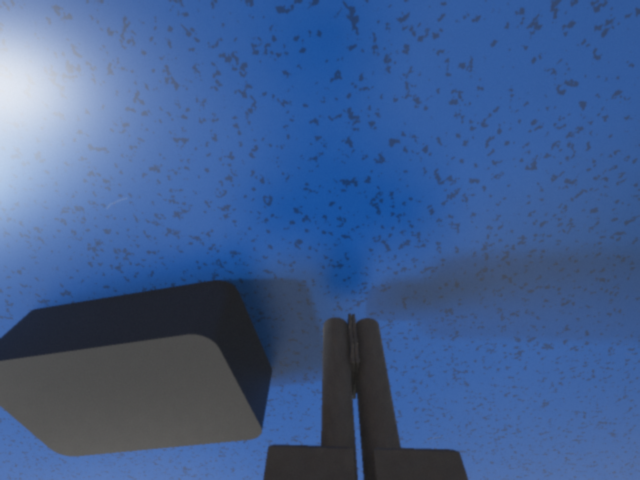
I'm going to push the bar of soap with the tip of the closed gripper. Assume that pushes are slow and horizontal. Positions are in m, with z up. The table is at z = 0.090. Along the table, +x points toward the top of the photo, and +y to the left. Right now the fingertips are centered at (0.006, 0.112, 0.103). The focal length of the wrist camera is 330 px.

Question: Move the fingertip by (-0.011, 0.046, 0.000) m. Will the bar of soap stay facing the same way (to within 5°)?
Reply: Yes.
